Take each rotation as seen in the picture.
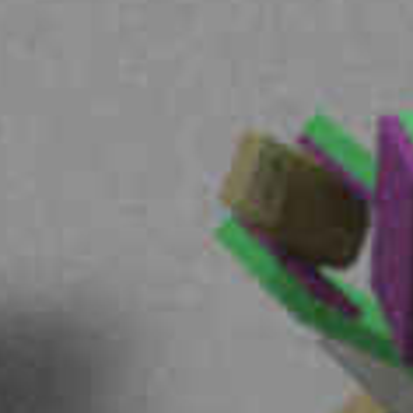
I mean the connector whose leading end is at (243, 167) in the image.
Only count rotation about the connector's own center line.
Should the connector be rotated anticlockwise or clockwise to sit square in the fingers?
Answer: clockwise

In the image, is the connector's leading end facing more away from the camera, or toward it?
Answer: toward
